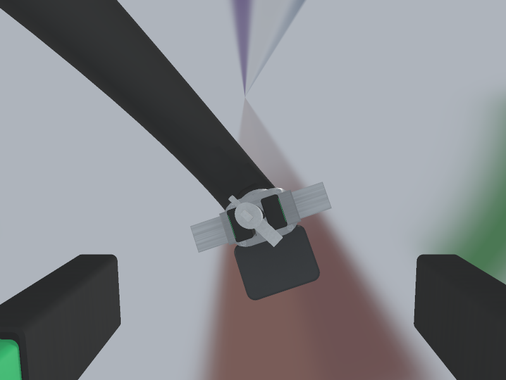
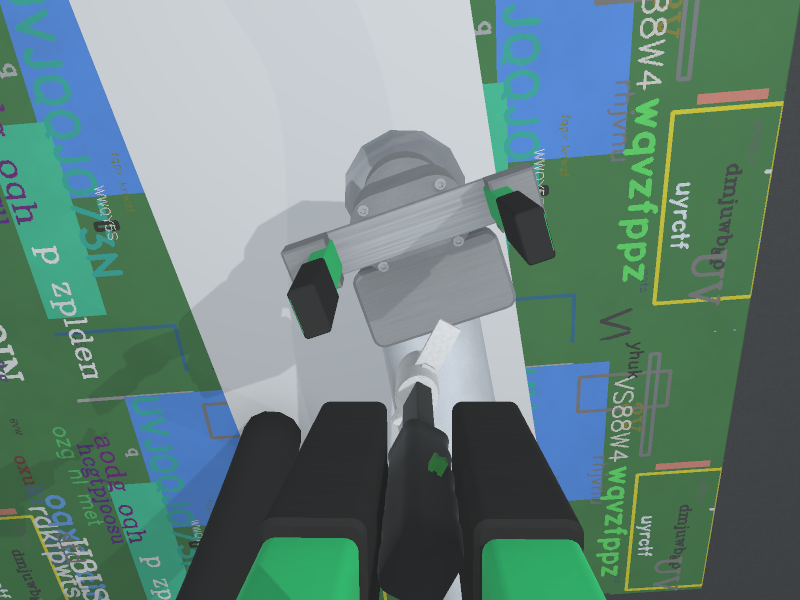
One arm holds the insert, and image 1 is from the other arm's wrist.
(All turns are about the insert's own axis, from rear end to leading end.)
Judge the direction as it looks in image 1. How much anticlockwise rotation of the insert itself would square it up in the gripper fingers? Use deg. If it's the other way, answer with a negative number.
-28

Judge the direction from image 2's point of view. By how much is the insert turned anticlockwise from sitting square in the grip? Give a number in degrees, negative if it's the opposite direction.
-28

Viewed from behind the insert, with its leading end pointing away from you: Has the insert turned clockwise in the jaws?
Yes

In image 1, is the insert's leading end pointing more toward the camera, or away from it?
Toward

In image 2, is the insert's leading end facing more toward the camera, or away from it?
Away

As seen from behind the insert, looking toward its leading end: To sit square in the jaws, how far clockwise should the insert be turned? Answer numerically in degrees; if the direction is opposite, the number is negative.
-28
